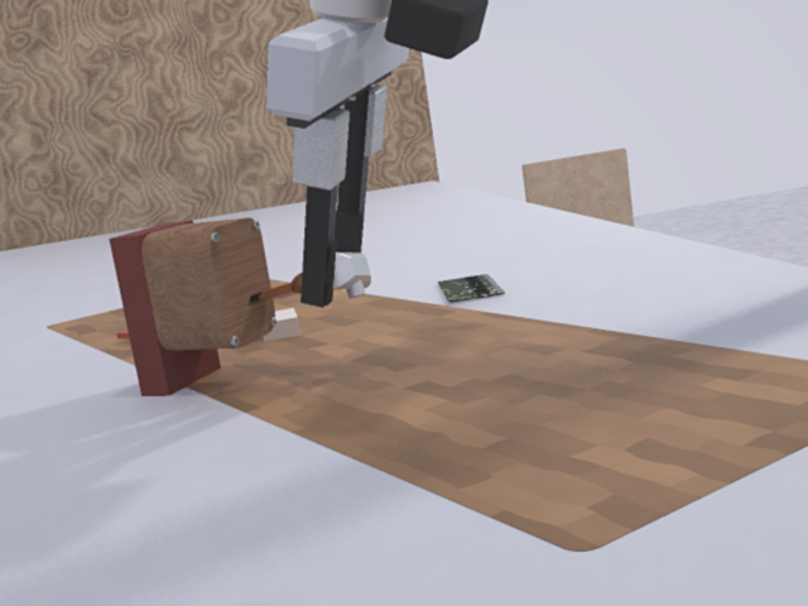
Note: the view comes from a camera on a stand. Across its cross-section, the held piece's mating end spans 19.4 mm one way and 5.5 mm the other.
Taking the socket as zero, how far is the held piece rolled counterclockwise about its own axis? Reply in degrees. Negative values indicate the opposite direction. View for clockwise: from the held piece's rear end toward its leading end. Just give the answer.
-12
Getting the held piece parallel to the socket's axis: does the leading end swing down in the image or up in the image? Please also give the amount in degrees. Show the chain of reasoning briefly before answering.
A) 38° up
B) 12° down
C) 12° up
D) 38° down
Leading end at [263, 297]
50 mm back along its center line: [334, 274]
If it were straight, that would be at [336, 292]
The difference has a component of 18.1 px up in the image
At about 1.73 px/mm, that's 18.1 / 1.73 = 10.5 mm
Its rear end leans asin(10.5 / 50) = 12° that way, so its leading end points down in the image
Answer: C
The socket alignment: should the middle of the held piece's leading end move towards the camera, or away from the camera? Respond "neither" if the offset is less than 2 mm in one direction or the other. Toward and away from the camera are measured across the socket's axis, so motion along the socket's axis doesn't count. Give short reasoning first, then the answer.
Leading end at [263, 297], socket at [256, 298]
Gap along the axis ≈ 1.4 mm
Pushed straight in, it lands at [261, 297]
Its miss has a component of 4.8 px away from the camera
Scale that way ≈ 0.93 px/mm
Offset = 4.8 / 0.93 = 5.2 mm
Answer: Towards
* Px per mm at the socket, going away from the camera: 0.9
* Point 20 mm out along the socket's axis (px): [285, 296]
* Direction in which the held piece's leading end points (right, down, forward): [-0.88, 0.26, 0.41]
